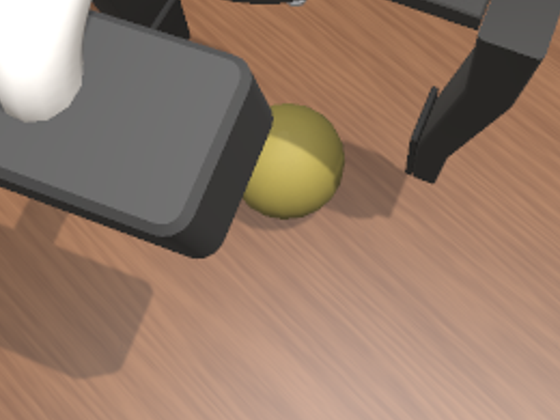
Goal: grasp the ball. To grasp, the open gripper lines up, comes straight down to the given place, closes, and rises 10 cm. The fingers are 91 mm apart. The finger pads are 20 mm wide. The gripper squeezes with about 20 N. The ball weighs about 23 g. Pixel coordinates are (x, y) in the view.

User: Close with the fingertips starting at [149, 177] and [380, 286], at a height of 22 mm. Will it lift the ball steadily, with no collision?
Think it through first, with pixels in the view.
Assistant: Way in: clear.
The fingers overlap it by 11 mm from their tips.
They only catch its edge, so the first finger pushes it aside.
Answer: No.
